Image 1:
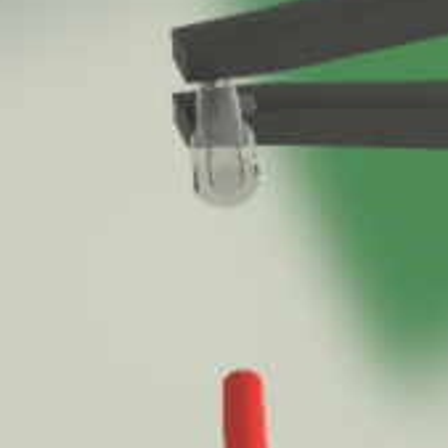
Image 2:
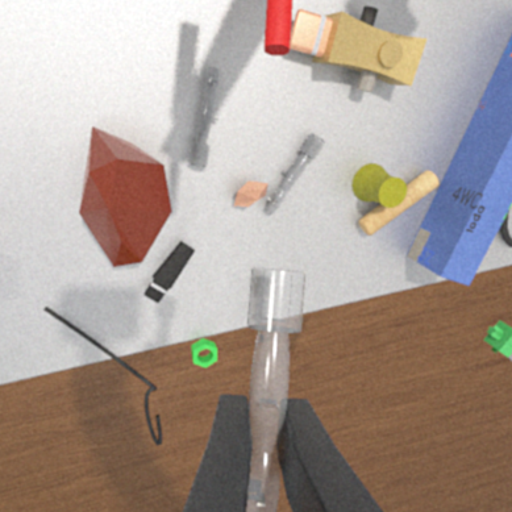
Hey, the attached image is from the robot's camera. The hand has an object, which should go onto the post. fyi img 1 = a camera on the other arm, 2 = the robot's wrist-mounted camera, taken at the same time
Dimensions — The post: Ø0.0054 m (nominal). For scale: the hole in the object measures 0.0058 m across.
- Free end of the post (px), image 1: [242, 384]
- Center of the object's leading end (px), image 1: [226, 180]
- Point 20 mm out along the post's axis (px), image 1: [238, 290]
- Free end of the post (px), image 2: [276, 50]
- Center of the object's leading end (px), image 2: [278, 269]
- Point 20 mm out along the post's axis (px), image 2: [270, 147]
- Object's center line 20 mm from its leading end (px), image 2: [270, 366]
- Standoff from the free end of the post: 44.5 mm
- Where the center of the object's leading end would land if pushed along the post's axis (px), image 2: [292, 54]
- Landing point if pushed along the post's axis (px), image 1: [233, 365]

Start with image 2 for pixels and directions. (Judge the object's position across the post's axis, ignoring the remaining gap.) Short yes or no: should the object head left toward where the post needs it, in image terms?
Yes

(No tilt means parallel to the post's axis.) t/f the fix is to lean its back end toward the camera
true

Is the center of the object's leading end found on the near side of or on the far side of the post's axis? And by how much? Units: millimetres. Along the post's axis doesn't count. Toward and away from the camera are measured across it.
1.6 mm to the far side

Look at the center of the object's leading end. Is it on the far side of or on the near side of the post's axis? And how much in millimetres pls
1.6 mm to the far side
